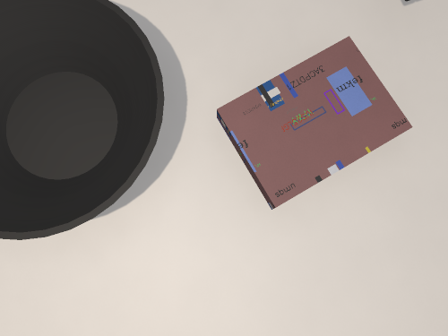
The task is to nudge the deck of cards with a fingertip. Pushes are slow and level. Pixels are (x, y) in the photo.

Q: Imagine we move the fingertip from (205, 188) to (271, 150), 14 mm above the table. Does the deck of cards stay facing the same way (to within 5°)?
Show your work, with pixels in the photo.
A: In the photo, it goes mostly right.
The center of mass is at (310, 122).
The push's line passes through the center of mass.
Pushing right, through the center of mass, slides it with almost no turn.
Answer: Yes
